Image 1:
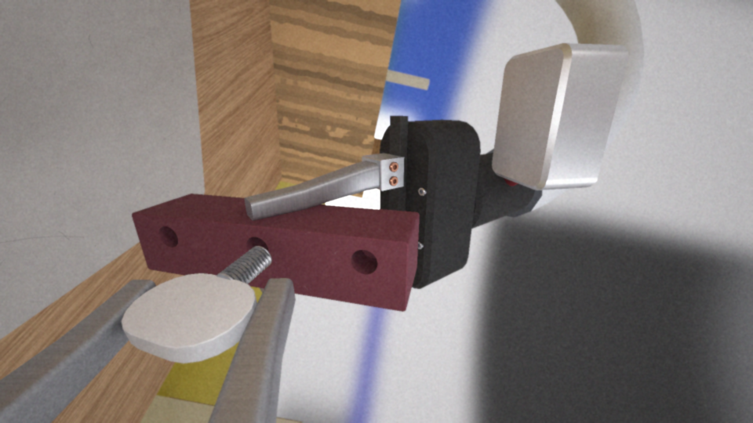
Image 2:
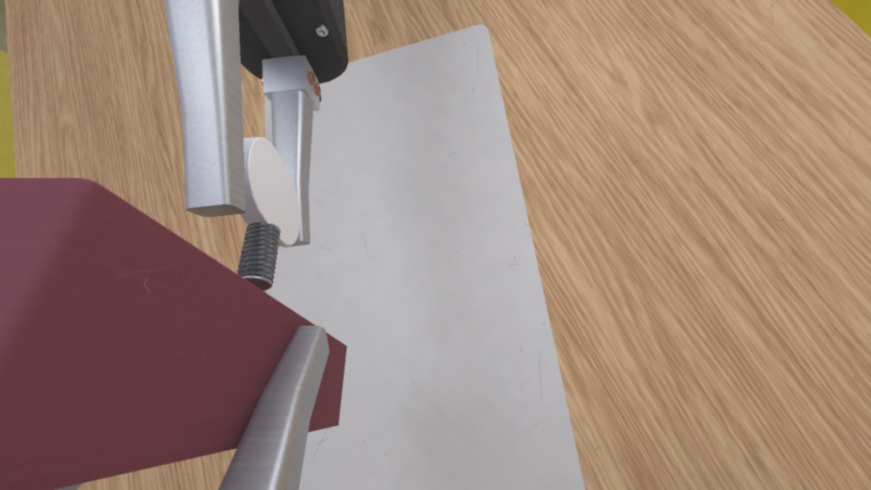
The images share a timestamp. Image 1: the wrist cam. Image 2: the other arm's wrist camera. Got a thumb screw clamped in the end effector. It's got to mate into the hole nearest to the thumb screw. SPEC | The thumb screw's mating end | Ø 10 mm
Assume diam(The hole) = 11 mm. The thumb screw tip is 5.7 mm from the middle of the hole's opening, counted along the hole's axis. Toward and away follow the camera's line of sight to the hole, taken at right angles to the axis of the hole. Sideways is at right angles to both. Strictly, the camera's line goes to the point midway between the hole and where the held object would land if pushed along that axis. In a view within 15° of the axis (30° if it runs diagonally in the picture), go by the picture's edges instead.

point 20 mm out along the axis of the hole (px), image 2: [272, 249]
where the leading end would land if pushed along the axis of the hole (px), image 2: [249, 304]
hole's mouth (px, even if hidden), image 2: [259, 310]
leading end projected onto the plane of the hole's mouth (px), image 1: [270, 249]
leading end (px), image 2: [253, 285]
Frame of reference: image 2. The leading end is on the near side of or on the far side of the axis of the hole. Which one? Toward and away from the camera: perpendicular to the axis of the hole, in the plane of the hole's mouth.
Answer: near side
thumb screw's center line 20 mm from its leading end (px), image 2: [264, 227]
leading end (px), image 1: [262, 255]
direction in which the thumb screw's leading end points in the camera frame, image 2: [0.10, 0.86, -0.50]
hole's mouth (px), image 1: [257, 248]
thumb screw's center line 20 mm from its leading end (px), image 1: [224, 286]
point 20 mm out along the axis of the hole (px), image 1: [223, 272]
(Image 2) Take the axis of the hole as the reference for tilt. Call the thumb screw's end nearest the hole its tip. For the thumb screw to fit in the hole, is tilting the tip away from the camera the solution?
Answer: Yes
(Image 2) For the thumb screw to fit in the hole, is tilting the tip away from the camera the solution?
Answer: Yes
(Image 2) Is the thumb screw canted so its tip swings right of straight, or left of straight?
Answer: Right
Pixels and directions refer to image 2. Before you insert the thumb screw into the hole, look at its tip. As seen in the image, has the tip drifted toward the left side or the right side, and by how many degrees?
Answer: The right side, 3 degrees
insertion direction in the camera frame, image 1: [0.25, -0.33, 0.91]
